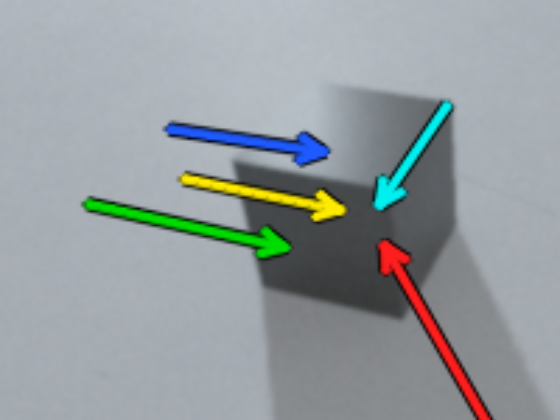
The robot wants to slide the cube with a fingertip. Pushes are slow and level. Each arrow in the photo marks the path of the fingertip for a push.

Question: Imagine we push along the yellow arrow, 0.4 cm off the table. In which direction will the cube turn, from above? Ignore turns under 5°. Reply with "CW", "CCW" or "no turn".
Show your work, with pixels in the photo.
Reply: The push goes from [185, 179] to [339, 210].
In the photo, it goes mostly right.
The center of mass is at [355, 195]. Projected to the push's height, it's at [361, 240].
The push's line passes above the center of mass.
Pushing right, above the center of mass, turns it clockwise.
Answer: CW
